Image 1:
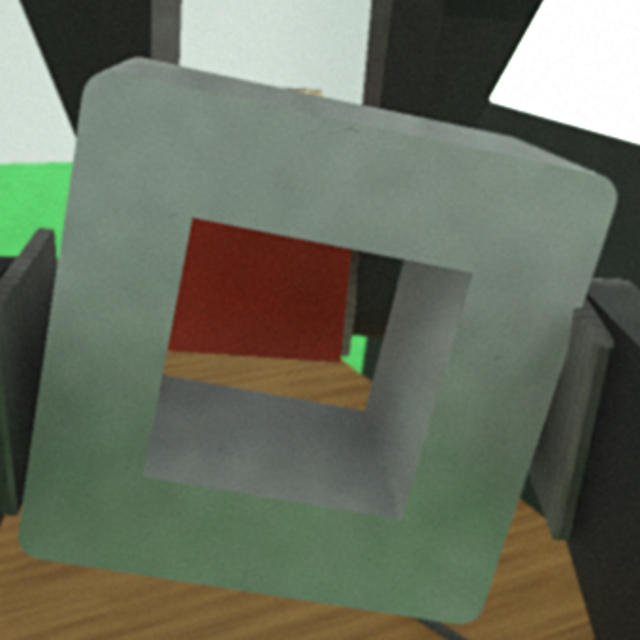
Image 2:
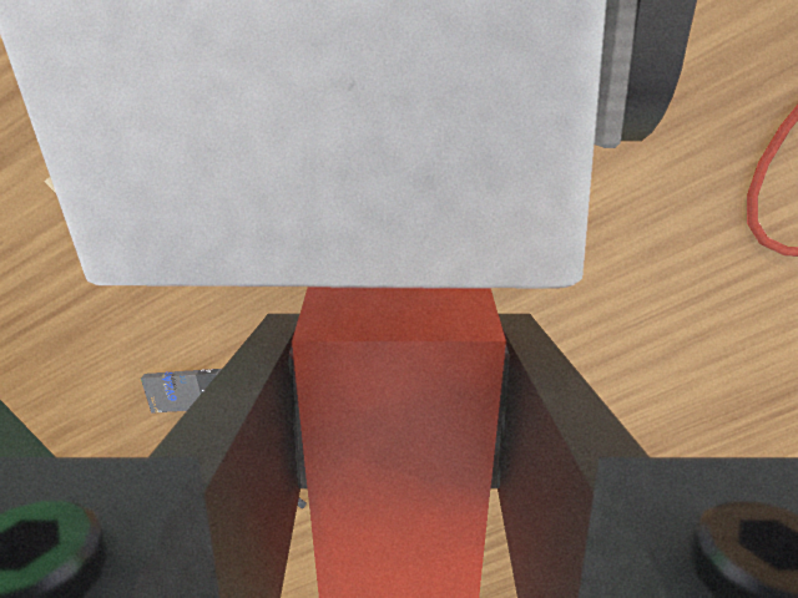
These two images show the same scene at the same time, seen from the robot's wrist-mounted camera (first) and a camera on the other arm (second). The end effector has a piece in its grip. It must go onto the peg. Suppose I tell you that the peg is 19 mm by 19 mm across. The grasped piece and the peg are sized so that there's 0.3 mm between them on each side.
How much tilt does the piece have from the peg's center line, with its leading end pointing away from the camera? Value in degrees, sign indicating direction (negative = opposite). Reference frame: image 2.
-1
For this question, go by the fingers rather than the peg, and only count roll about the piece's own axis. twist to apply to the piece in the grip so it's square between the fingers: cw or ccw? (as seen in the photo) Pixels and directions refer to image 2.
ccw
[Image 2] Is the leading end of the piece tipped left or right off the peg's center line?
right
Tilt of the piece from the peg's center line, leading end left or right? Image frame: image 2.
right
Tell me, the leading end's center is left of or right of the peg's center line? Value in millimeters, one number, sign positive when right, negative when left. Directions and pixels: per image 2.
-3.2
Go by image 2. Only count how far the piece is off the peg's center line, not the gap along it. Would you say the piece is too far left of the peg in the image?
Yes
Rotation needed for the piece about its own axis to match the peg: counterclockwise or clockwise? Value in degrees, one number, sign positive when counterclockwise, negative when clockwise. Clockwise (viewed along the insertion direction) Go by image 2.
8
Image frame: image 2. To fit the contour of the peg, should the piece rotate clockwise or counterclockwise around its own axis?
counterclockwise
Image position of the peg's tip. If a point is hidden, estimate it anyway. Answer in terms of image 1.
x=255, y=268
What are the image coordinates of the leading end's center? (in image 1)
x=286, y=295
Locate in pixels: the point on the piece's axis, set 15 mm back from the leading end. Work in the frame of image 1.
x=298, y=353
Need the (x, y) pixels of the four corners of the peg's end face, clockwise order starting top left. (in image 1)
x=165, y=168, x=357, y=181, x=340, y=362, x=159, y=350
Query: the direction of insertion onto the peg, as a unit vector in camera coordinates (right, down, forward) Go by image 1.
[0.02, -0.28, 0.96]
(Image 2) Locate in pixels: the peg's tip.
x=398, y=290
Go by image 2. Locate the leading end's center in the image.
x=364, y=200
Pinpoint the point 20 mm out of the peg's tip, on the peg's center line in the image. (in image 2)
x=398, y=87
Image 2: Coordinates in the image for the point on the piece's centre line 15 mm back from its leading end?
x=347, y=27
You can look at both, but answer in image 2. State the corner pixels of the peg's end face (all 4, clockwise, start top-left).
x=317, y=251, x=480, y=251, x=505, y=341, x=292, y=341
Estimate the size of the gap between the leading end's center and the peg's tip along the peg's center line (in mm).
9.7 mm
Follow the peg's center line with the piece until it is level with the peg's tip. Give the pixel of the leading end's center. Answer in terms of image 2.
x=367, y=290
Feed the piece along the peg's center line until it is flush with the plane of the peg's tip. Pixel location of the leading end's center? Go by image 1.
x=287, y=270
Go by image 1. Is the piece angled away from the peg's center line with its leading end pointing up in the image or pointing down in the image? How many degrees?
up, 1°
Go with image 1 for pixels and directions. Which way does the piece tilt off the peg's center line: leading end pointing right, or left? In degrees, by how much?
left, 4°
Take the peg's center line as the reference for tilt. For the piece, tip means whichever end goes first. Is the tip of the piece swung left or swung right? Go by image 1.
It's swung left.
